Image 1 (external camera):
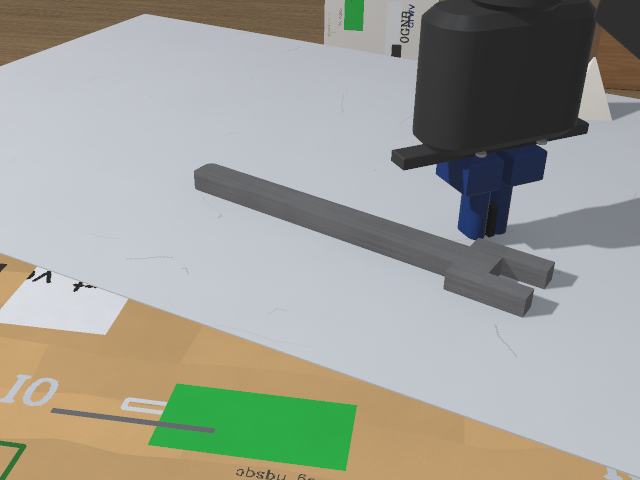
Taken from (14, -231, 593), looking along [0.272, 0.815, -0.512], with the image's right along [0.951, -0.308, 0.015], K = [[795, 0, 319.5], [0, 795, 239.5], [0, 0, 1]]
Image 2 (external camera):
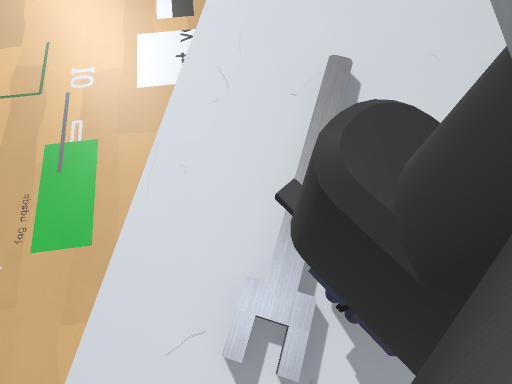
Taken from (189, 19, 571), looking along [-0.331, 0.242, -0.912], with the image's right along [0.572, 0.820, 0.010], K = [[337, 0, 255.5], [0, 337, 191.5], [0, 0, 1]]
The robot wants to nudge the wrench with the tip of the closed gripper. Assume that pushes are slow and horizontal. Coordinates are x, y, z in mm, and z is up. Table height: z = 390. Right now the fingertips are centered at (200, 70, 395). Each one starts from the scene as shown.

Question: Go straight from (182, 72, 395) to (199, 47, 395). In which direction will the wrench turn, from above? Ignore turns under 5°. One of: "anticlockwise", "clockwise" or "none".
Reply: none

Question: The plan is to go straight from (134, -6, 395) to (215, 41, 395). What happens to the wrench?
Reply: It slides, and turns counterclockwise by about 25° (seen from above).

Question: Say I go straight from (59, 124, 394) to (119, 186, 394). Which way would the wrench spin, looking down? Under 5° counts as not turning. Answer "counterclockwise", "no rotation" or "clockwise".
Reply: clockwise

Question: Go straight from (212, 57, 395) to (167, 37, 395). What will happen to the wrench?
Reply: It slides, and turns clockwise by about 20° (seen from above).
